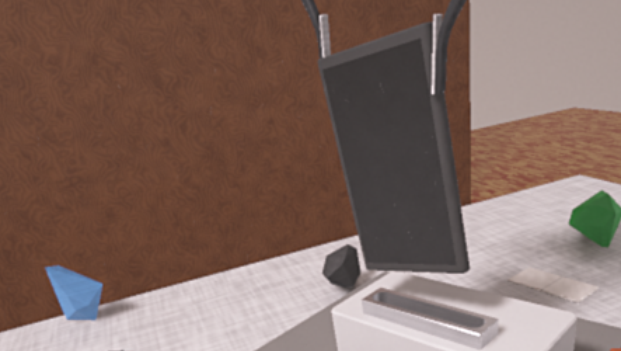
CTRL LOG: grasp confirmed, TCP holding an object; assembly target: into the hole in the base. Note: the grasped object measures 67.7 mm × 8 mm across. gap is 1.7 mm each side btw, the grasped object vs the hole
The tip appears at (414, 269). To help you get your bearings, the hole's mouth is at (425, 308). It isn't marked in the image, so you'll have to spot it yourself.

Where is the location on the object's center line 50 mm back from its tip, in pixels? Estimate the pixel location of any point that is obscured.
(396, 177)

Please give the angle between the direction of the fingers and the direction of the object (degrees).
14 degrees

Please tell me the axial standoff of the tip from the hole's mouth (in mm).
17.1 mm

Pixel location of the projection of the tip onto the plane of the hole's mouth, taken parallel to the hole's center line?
(416, 297)

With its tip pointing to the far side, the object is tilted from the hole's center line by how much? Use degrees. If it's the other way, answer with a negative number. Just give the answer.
-6

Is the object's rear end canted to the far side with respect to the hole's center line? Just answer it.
yes

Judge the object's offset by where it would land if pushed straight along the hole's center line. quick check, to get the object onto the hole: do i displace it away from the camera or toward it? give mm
toward the camera, 13.8 mm

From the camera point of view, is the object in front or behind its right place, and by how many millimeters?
Behind, 13.8 mm

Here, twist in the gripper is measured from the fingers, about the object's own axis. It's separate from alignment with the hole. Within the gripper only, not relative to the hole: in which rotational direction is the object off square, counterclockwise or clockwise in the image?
Counterclockwise

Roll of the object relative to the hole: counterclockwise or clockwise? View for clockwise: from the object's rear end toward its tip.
counterclockwise

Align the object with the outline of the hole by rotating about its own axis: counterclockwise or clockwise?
clockwise

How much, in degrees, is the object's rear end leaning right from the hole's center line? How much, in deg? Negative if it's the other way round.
-7

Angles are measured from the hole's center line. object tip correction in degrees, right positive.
-7

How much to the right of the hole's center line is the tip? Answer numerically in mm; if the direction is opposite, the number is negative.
-4.4

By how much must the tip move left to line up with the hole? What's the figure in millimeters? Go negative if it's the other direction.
-4.4
